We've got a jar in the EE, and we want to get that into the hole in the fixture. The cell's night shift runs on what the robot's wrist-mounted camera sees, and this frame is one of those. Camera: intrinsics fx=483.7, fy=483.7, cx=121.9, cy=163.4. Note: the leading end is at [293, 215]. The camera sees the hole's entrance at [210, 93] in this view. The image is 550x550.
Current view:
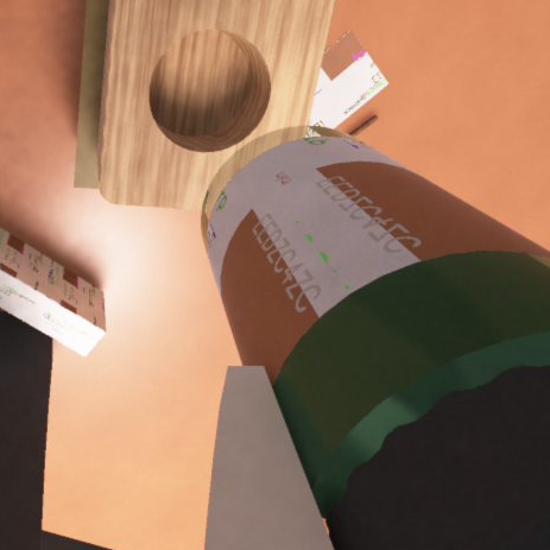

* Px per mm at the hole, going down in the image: 2.2
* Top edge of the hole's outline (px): [213, 29]
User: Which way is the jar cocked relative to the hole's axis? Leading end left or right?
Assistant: Right
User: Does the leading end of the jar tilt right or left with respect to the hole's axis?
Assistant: Right
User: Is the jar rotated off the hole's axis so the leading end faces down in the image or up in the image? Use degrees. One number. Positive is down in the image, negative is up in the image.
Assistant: 0
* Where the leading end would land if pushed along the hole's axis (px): [212, 133]
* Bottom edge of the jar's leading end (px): [284, 290]
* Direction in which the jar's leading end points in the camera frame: [0.01, -0.31, 0.95]
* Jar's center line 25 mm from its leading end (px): [329, 260]
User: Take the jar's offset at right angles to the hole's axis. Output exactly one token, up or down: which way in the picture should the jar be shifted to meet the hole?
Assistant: up
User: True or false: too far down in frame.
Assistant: True
